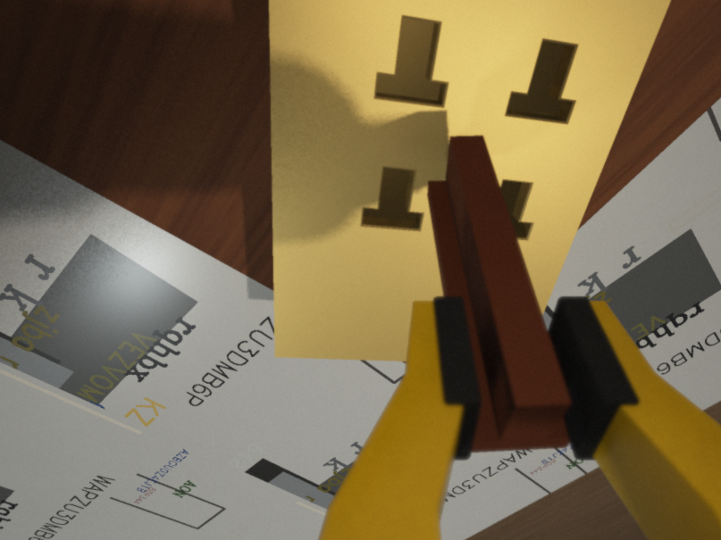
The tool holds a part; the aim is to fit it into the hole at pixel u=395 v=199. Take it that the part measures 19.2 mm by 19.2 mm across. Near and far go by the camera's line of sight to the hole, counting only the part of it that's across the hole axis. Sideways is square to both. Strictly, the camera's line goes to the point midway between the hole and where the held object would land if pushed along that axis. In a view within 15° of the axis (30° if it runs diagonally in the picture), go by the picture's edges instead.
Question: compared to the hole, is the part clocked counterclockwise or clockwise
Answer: counterclockwise
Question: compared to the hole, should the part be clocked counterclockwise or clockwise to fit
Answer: clockwise
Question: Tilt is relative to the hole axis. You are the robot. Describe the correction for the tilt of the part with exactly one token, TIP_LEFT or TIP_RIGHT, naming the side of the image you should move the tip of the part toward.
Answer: TIP_LEFT
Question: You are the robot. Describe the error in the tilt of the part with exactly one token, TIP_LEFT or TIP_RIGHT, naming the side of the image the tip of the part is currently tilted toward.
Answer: TIP_RIGHT
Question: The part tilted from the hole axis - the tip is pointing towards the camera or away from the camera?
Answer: Towards
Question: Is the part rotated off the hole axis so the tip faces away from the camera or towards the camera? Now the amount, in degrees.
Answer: 13 degrees towards
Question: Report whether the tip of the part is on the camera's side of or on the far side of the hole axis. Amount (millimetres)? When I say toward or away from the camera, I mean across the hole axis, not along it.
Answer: 6 mm to the camera's side
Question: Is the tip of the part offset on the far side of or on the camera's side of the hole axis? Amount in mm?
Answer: 6 mm to the camera's side
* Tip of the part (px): (462, 166)
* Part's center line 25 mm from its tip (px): (476, 223)
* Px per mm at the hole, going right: 3.0
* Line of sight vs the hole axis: 23 degrees
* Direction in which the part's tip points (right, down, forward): [-0.06, -0.79, 0.61]
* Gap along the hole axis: 15 mm
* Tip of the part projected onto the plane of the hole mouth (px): (451, 151)
